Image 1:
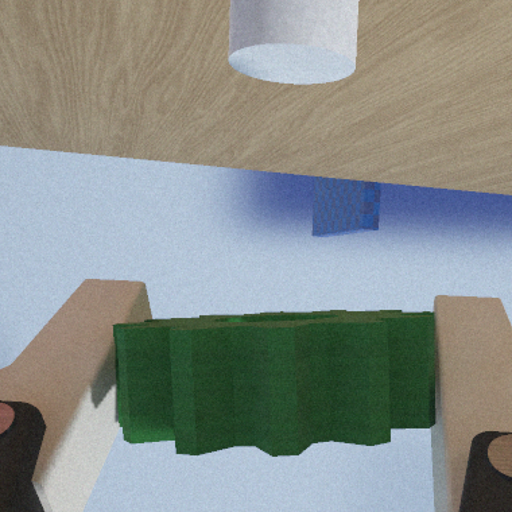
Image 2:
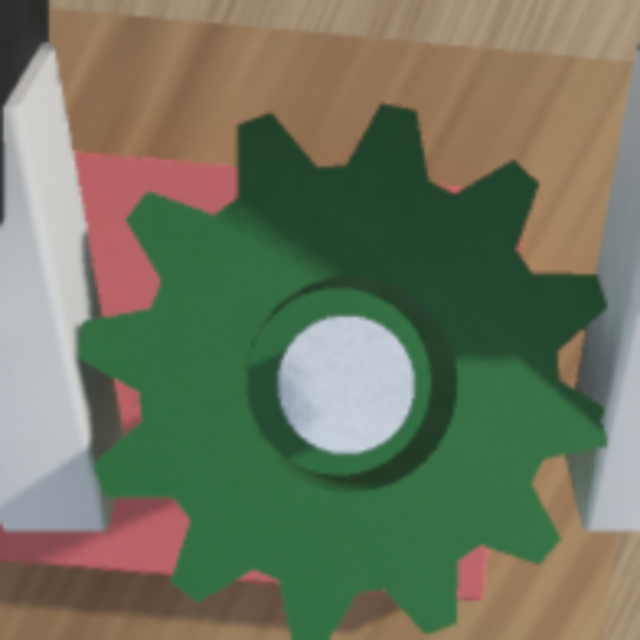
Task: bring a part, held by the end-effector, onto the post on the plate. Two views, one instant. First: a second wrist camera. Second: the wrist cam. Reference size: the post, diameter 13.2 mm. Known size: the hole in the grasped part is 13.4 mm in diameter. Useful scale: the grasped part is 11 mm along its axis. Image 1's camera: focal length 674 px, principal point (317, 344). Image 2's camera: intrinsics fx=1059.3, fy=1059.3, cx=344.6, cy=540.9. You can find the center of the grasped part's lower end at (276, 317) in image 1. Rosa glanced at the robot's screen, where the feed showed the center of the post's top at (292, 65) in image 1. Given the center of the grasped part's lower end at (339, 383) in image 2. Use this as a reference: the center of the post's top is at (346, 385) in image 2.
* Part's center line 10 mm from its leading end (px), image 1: (280, 410)
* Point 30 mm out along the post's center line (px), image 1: (280, 351)
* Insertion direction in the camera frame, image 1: [0.04, -0.99, -0.10]
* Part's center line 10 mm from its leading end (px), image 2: (350, 385)
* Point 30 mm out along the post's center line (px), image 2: (346, 393)
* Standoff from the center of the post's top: 26 mm
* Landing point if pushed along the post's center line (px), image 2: (340, 378)
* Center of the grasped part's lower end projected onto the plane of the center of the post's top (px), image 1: (286, 63)

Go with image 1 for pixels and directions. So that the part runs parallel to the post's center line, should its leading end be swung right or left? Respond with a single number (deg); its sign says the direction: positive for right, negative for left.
5

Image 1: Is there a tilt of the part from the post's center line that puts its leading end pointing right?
No

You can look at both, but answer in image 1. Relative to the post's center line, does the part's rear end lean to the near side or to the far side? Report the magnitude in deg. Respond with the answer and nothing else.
Near side, 1°

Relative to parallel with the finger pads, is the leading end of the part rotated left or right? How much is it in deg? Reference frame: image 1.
Left, 5°
